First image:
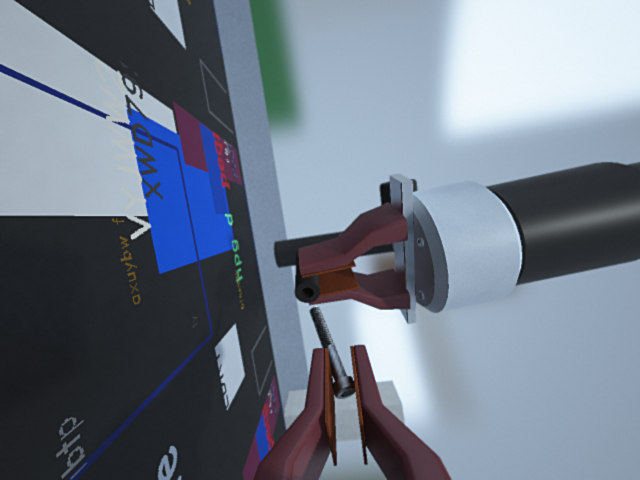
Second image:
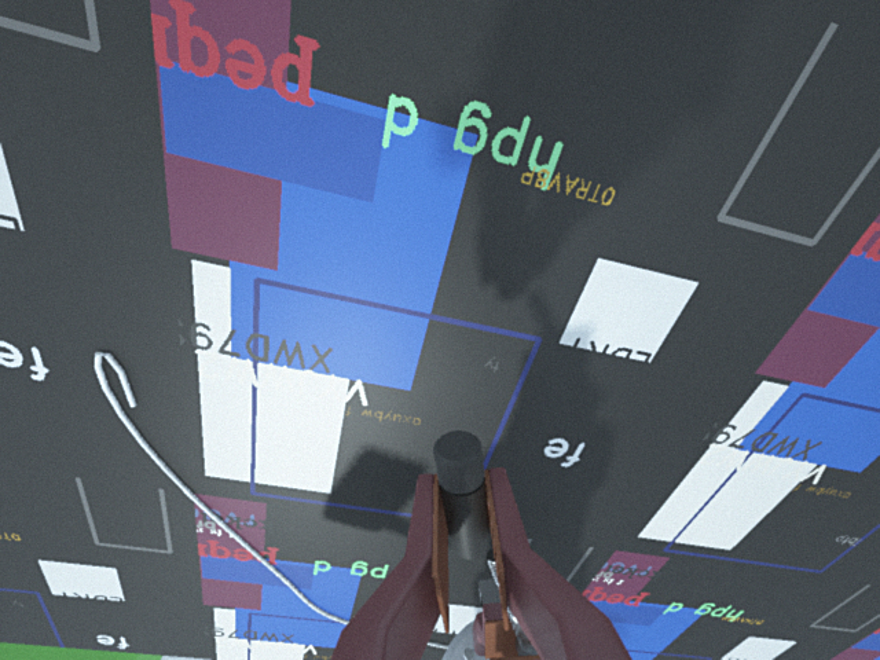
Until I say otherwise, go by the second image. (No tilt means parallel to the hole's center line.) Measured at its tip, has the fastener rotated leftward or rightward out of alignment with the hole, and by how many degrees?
Leftward, 12°
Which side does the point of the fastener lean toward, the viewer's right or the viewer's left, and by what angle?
The viewer's left, 12°
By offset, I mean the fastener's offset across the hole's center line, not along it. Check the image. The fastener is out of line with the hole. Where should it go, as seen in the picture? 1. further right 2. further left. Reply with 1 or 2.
2
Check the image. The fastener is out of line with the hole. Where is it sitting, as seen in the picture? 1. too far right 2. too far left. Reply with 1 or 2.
1
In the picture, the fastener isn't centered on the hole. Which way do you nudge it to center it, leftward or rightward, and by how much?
Leftward, 7 mm
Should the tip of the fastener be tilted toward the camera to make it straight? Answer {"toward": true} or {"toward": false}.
{"toward": true}
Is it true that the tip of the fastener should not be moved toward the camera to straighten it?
No
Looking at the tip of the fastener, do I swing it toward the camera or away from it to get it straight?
Toward
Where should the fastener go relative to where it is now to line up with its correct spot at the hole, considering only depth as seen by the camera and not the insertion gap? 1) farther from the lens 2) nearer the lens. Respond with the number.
1
